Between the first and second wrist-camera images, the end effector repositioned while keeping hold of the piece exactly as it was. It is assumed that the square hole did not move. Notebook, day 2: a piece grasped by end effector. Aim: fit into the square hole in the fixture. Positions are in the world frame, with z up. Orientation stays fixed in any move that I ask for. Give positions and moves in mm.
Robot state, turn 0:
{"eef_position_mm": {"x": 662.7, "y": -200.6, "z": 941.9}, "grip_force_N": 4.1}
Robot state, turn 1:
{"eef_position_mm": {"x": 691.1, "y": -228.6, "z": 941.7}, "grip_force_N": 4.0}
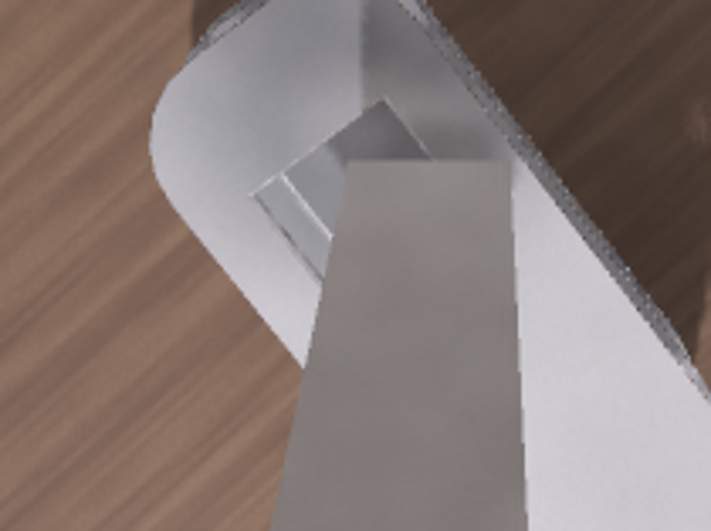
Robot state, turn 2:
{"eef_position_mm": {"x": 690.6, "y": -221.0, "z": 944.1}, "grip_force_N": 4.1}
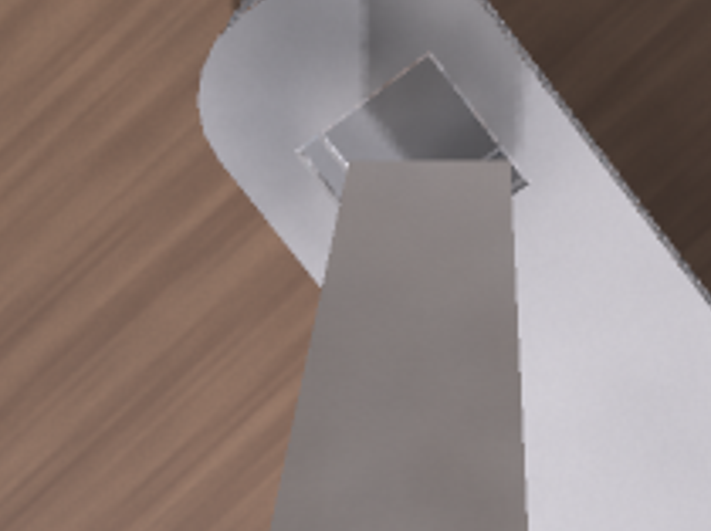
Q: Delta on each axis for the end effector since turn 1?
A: {"x": -0.5, "y": 7.6, "z": 2.4}
